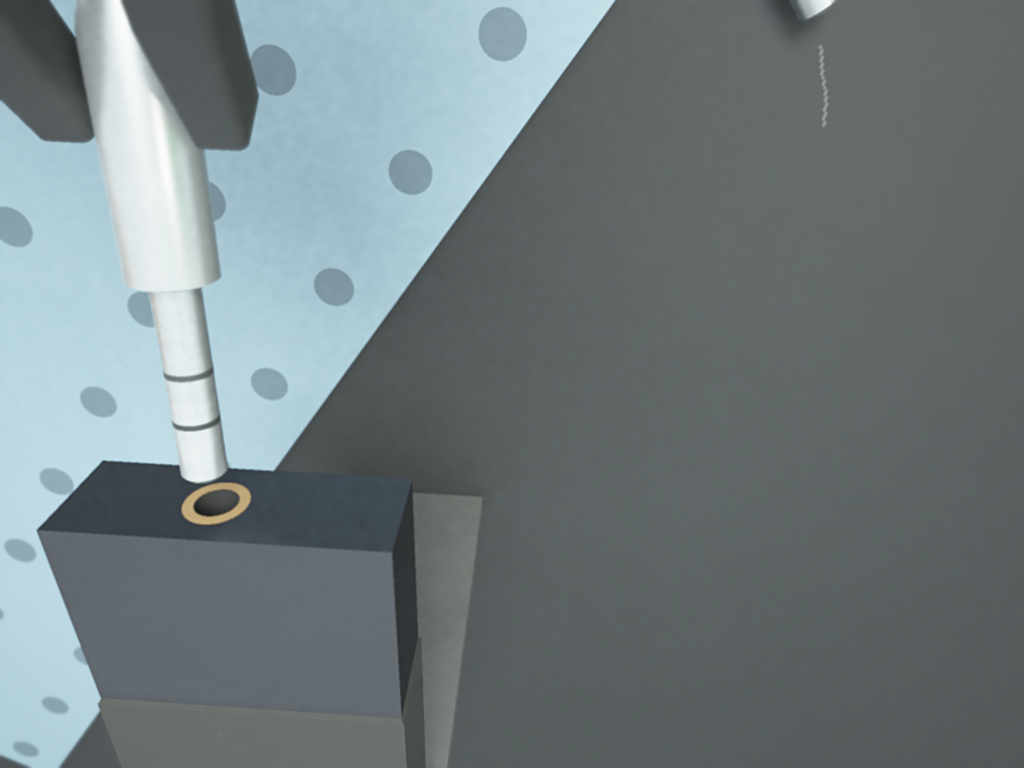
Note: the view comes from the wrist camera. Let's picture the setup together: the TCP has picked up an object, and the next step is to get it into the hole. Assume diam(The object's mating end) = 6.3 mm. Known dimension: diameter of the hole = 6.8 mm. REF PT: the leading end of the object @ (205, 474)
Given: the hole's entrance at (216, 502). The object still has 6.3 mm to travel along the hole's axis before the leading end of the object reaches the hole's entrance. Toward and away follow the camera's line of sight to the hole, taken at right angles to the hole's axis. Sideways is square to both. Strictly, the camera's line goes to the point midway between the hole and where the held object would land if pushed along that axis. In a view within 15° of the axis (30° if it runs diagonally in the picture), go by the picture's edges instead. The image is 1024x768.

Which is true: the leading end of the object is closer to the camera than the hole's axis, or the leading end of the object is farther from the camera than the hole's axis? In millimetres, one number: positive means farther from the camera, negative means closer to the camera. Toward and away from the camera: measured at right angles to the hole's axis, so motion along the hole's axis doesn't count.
-1.1

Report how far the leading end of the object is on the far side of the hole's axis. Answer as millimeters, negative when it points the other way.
-1.1

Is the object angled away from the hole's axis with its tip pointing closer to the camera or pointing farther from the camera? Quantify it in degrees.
4° closer

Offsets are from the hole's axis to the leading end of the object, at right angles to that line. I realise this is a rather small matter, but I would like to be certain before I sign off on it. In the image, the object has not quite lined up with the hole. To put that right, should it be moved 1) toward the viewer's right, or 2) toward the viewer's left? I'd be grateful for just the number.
1

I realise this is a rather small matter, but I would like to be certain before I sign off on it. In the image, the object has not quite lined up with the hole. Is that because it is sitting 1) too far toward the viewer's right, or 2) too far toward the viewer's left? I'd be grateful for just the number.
2

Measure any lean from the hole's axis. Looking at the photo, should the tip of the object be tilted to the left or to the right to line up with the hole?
To the right.

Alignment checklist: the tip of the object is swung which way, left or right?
left

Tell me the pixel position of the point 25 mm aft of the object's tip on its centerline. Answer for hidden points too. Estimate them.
(179, 314)

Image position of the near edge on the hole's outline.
(219, 515)

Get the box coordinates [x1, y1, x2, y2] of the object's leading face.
[189, 466, 221, 483]

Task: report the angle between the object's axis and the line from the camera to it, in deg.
59

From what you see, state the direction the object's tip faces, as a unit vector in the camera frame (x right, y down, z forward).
[-0.05, 0.90, 0.43]

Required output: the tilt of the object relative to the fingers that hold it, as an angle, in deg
44

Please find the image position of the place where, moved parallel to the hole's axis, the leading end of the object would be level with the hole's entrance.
(213, 508)

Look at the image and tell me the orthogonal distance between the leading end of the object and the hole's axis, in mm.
1.3
